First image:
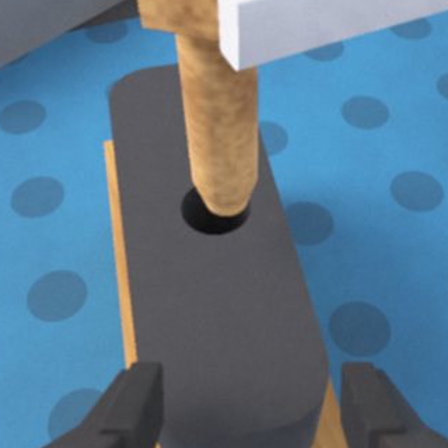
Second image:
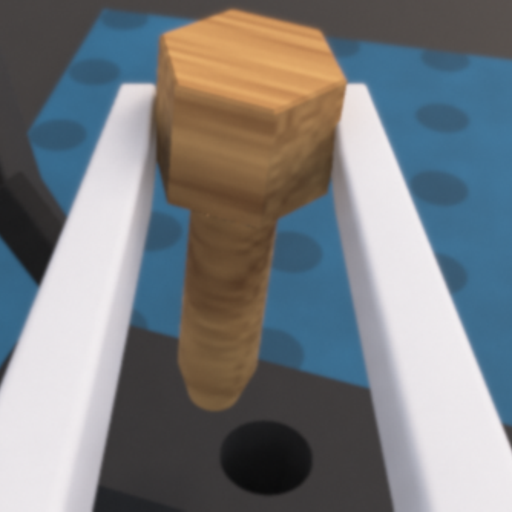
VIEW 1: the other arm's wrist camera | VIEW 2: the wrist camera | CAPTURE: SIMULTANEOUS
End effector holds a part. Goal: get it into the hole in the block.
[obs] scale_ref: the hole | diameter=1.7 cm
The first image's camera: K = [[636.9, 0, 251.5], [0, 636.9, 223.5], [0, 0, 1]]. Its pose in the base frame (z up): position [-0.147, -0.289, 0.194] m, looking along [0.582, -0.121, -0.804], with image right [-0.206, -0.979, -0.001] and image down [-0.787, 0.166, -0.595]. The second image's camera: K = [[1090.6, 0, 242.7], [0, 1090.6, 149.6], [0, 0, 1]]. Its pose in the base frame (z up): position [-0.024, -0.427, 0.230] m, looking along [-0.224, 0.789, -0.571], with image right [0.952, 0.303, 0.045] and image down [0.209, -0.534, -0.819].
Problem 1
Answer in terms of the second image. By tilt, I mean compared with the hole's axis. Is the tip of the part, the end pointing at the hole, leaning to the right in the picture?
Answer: No

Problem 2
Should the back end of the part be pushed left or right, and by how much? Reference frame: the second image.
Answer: Left, 3°

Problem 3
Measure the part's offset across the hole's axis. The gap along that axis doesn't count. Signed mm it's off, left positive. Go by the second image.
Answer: 10.1 mm

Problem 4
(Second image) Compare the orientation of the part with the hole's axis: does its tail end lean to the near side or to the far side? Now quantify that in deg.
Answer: 1° to the near side

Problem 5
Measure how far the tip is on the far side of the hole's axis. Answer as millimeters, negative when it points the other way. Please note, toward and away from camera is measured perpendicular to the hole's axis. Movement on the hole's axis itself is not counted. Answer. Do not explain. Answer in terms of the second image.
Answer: 1.4

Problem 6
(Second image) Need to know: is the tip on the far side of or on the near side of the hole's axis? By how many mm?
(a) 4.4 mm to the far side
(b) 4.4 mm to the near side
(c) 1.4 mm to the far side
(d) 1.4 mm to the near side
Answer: c
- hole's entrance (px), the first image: (216, 206)
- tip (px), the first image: (226, 200)
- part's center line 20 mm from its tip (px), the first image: (222, 129)
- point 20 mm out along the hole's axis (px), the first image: (211, 149)
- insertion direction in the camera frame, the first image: [0.00, 0.59, 0.80]
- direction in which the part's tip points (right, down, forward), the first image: [0.01, 0.63, 0.77]
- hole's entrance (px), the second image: (266, 456)
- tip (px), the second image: (213, 391)
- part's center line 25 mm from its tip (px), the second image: (225, 285)
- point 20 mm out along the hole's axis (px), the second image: (273, 379)
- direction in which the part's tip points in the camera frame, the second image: [-0.09, 0.81, 0.58]
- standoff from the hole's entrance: 14.6 mm
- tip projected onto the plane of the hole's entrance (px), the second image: (211, 446)
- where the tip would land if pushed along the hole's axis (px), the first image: (228, 239)
